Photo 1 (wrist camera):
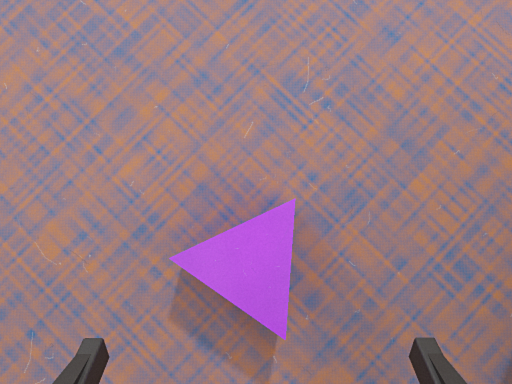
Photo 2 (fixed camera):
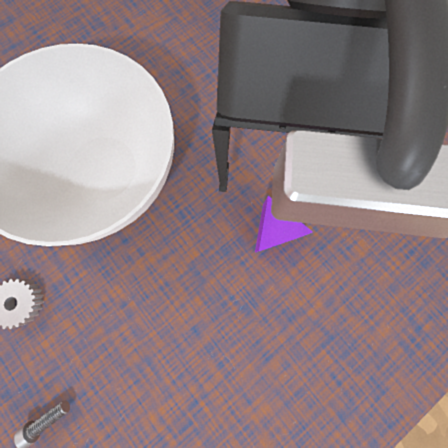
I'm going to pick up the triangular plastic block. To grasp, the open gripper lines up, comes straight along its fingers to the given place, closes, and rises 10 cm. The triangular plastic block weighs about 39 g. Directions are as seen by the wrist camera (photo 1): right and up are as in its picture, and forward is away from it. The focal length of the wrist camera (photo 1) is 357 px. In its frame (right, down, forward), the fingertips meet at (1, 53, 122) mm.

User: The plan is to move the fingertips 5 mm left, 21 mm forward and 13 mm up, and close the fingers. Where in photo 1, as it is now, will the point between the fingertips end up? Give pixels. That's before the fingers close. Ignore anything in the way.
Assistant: (245, 291)

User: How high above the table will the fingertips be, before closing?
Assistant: 30 mm

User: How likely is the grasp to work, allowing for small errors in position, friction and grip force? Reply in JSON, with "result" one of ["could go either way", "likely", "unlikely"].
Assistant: {"result": "unlikely"}
